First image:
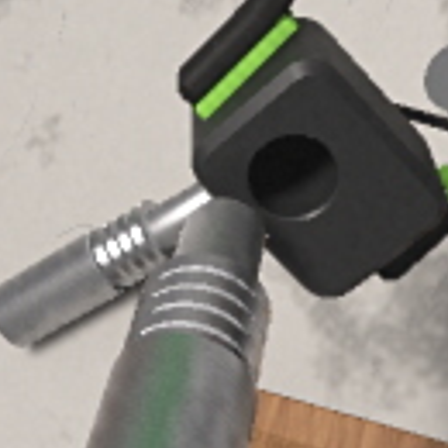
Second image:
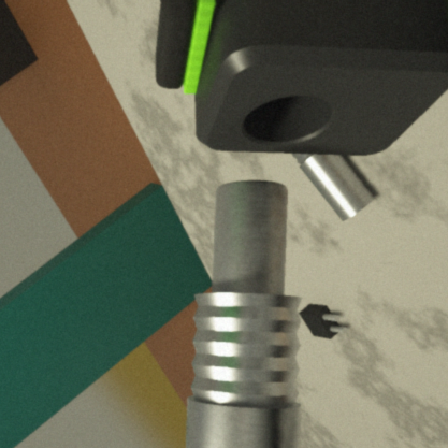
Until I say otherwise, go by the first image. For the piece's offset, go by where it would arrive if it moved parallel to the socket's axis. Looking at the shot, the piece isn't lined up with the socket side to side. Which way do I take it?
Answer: Right
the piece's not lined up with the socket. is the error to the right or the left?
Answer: to the left
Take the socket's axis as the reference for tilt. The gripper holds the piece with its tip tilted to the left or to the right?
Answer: The tip is tilted to the right.
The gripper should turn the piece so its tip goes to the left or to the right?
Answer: So the tip goes to the left.
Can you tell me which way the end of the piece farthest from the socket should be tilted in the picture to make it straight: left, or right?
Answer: Right
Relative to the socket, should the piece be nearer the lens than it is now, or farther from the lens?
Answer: Nearer
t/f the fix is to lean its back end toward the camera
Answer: true
